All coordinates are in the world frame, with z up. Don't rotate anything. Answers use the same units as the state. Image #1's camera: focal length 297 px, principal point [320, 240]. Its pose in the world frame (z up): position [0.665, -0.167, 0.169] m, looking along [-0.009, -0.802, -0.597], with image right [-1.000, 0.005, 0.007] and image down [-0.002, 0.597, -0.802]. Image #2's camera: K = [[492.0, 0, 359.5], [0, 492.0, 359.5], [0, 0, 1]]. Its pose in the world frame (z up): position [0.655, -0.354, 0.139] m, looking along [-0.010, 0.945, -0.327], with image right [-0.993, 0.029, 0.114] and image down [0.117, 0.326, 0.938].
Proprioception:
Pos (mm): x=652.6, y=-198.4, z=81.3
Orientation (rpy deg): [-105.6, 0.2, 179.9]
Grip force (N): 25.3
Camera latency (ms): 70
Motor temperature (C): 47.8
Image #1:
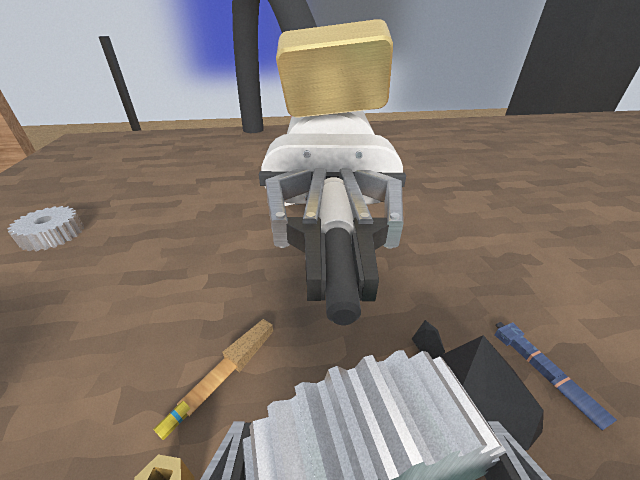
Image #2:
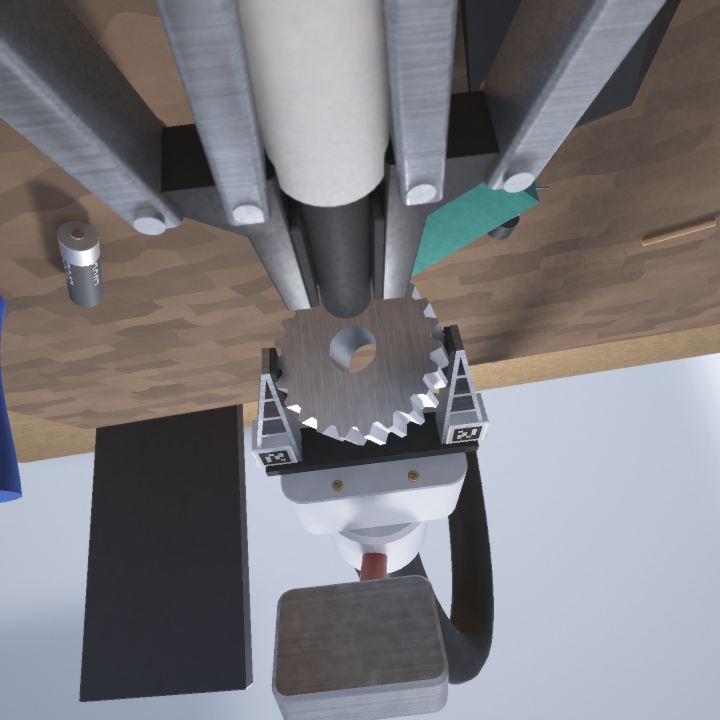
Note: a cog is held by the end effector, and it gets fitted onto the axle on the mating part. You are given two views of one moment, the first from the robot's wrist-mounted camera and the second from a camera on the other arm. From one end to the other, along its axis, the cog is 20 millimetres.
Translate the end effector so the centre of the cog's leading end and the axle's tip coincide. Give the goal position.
x=652.5, y=-233.2, z=80.1
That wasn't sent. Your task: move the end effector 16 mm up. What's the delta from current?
x=0.0, y=0.0, z=16.0
